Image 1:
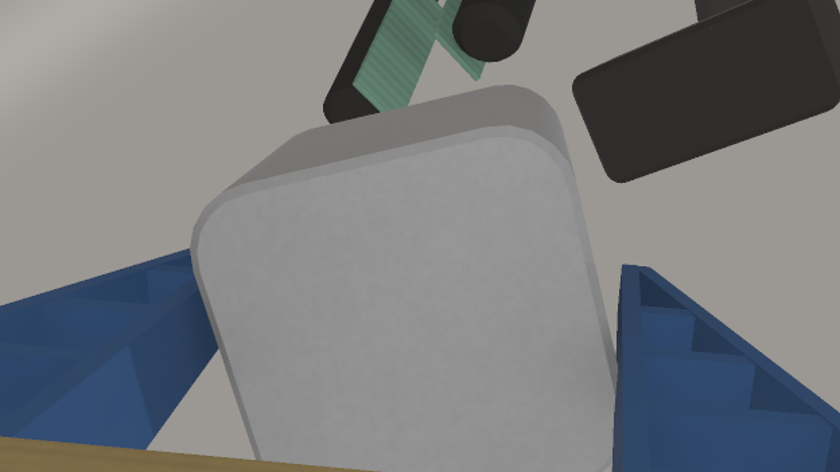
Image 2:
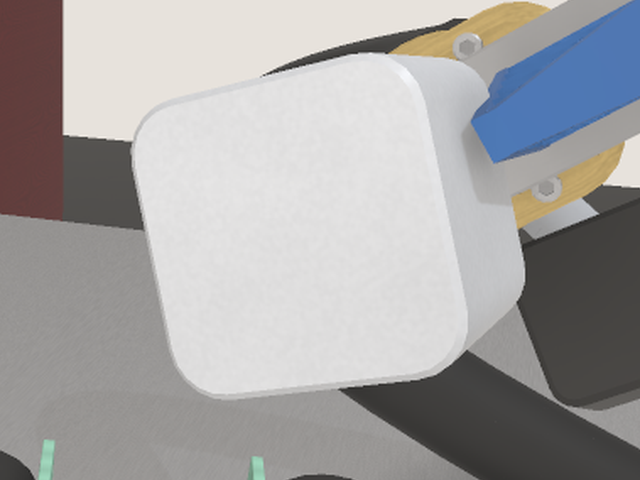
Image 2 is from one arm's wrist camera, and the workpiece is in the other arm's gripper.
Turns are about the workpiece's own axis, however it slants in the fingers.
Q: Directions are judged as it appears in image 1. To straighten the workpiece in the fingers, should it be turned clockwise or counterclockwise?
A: clockwise
